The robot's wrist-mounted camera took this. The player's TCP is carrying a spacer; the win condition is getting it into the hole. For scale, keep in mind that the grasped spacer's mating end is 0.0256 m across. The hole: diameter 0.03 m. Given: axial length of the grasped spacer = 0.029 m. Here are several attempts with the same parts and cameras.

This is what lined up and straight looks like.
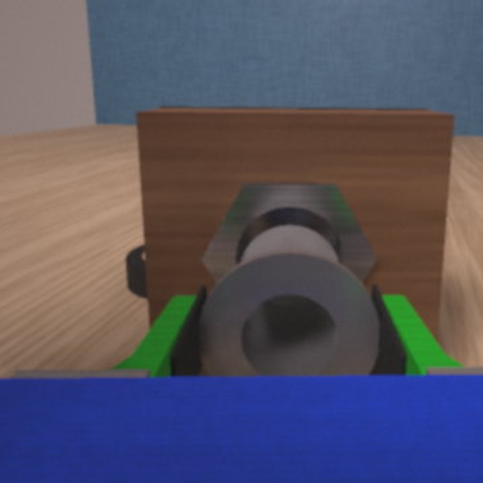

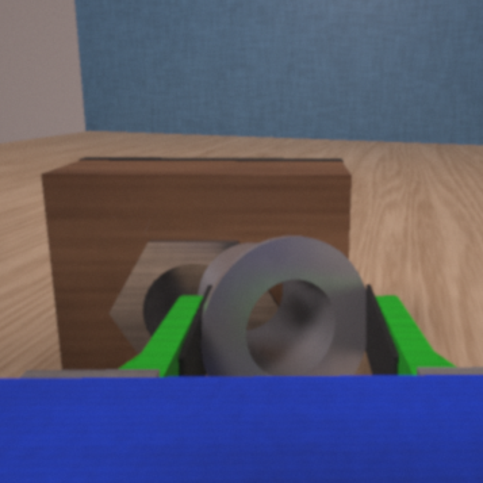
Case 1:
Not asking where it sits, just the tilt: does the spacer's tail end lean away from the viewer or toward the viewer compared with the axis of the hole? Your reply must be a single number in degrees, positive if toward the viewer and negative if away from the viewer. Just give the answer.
20

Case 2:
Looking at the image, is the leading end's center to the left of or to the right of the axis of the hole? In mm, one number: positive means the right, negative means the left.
12
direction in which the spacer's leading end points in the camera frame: [-0.39, 0.04, 0.92]
